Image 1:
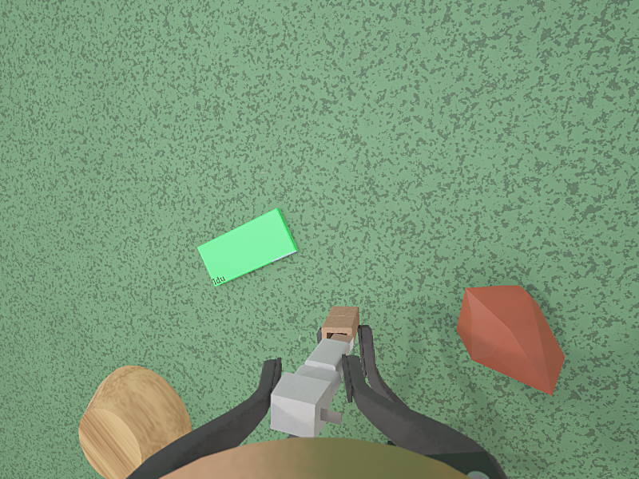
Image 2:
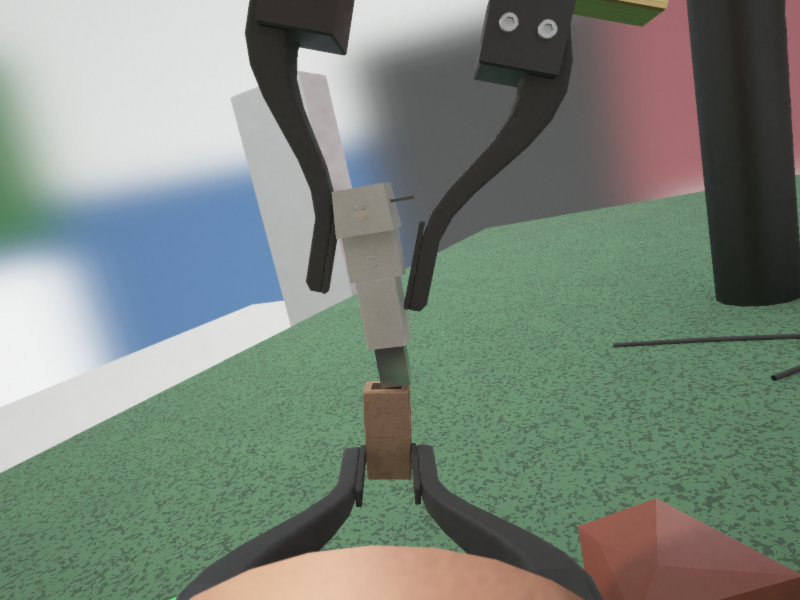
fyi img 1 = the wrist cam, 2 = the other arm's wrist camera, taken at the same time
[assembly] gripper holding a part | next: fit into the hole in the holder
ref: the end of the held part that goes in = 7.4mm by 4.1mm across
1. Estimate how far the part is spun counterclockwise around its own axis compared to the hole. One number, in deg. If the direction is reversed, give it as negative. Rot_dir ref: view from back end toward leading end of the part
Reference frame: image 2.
-5

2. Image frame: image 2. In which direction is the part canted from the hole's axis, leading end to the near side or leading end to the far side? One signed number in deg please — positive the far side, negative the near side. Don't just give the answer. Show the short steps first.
Leading end at (397, 383)
30 mm back along its center line: (376, 268)
If it were straight, that would be at (392, 266)
The difference has a component of 0.2 px to the far side
At about 0.57 px/mm, that's 0.2 / 0.57 = 0.4 mm
Its back end leans asin(0.4 / 30) = 1° that way, so its leading end points to the near side
Final answer: -1

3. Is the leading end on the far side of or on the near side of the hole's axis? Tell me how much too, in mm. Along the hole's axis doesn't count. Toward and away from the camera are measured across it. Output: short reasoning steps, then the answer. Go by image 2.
Image 2: leading end at (397, 383), hole at (386, 386)
Image 1: leading end at (343, 339), hole at (337, 338)
Let g be the gap along the axis, d the offset away from image 2's camera, and s the offset to the right in image 2
s ≈ 2.6 mm
In image 2 it looks 0.5 mm out along the axis: 0.94 g + 0.35 d = 0.5
In image 1 it looks -0.5 mm out along the axis: 0.43 g - 0.81 d - 0.41 s = -0.5
Solving: g = 0.7 mm, d = -0.3 mm
Final answer: 0.3 mm to the near side

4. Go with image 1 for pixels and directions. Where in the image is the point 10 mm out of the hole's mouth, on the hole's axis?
(332, 350)

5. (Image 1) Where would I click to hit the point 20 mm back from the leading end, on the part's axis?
(327, 364)

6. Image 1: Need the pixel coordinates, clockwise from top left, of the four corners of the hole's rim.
(326, 332), (347, 333), (347, 344), (327, 343)

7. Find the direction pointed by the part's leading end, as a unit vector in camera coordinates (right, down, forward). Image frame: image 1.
[0.32, -0.19, 0.93]

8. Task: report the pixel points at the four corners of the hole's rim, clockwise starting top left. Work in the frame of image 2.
(372, 383), (402, 382), (401, 389), (370, 389)

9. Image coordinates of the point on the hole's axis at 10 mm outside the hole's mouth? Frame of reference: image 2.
(385, 348)

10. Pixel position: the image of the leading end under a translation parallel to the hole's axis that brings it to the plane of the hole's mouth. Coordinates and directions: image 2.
(397, 386)

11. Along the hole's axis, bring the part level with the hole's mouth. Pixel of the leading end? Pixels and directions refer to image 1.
(344, 339)
